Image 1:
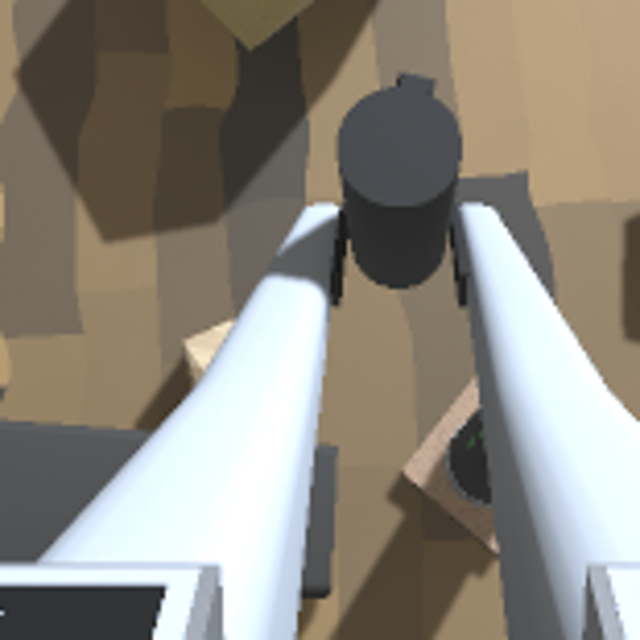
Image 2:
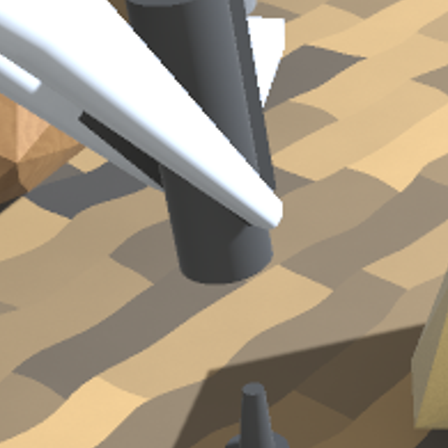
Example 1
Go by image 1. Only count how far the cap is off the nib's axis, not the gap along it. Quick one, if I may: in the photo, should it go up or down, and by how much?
Down, 20.6 mm

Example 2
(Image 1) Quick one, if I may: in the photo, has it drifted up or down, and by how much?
Up, 20.6 mm

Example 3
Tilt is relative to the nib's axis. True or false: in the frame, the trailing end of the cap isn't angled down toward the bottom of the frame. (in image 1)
False

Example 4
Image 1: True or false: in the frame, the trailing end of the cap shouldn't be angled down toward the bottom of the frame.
True

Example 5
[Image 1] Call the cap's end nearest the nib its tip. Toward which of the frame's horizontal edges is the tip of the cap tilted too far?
Toward the top edge

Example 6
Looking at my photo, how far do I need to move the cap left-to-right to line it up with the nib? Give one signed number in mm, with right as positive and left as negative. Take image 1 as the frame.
+26.8 mm

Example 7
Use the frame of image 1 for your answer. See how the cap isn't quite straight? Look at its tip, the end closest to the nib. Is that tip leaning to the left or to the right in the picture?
Right
